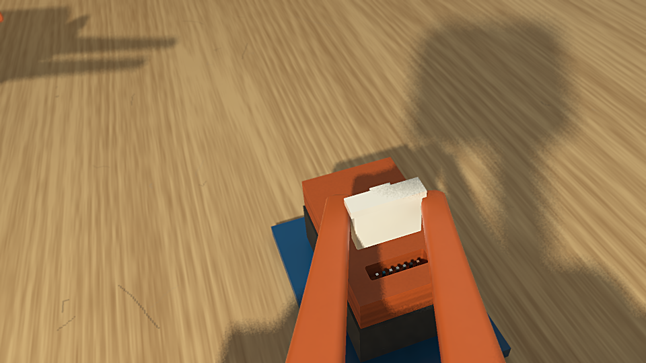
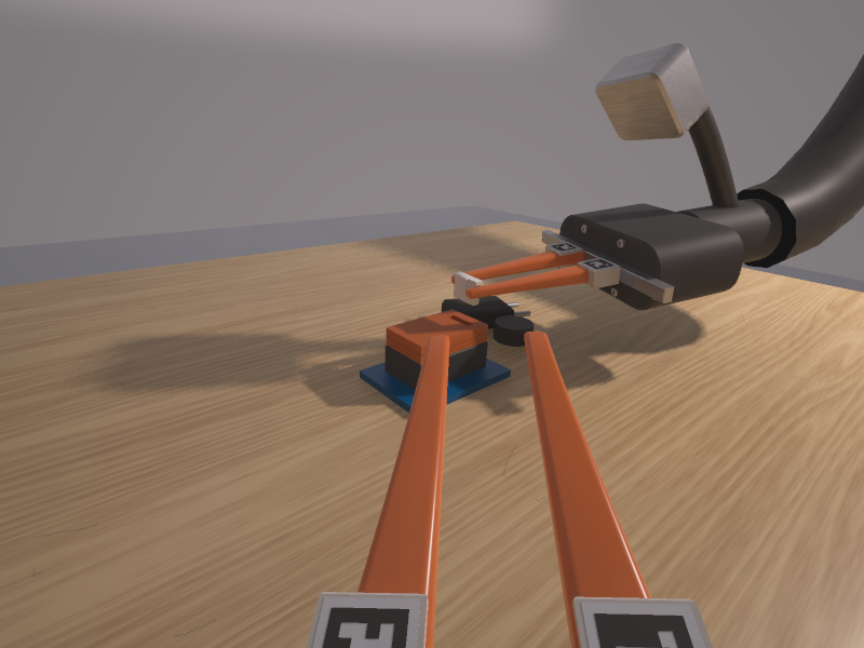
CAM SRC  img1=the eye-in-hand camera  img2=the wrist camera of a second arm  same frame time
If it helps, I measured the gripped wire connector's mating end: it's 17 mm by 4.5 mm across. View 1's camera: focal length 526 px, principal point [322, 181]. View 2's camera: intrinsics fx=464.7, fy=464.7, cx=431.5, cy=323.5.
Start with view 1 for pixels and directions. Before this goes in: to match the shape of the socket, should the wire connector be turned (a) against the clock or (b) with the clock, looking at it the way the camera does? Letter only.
a

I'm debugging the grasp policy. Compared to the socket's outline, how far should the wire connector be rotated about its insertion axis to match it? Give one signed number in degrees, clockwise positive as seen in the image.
-2°

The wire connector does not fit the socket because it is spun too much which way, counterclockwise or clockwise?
clockwise

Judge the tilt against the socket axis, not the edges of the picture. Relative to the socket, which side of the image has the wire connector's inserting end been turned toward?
Right

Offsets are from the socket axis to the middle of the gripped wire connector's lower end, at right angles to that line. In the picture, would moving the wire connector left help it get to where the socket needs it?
No

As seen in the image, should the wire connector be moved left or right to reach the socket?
Right

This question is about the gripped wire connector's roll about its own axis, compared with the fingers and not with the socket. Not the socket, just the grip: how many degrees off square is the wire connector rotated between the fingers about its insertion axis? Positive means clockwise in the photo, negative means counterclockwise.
-20°

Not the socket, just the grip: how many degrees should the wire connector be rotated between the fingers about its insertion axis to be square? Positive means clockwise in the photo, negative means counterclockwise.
20°

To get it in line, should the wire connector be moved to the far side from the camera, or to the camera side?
To the far side from the camera, 1.4 mm.

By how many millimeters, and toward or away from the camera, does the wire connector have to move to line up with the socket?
1.4 mm away from the camera.

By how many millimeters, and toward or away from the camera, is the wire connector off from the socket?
1.4 mm toward the camera.
